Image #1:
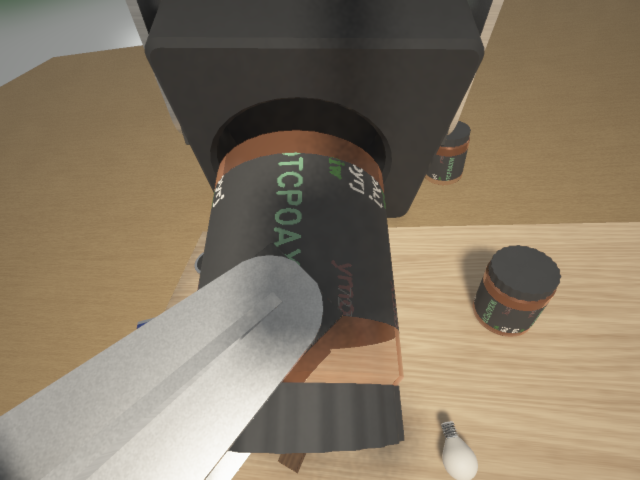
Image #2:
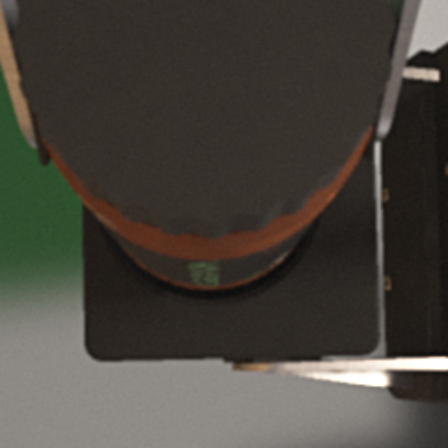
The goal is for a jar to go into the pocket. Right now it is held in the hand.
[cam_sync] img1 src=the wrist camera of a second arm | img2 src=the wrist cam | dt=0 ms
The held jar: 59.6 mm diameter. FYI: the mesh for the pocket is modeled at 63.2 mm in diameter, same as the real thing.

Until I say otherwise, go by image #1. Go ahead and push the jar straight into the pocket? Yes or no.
Yes. It's lined up and straight, so guide it straight in.
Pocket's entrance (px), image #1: [302, 170]
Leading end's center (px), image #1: [301, 186]
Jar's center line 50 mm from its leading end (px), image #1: [297, 321]
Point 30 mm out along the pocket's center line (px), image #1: [300, 241]
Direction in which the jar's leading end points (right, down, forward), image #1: [0.00, -0.90, 0.44]
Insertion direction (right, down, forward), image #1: [-0.01, -0.90, 0.44]
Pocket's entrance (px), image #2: [208, 191]
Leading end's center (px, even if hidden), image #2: [208, 184]
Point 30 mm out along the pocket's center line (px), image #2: [208, 158]
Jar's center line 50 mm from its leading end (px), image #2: [206, 113]
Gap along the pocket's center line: 7.0 mm
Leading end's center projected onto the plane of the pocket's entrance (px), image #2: [208, 190]
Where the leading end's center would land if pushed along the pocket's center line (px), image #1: [301, 171]
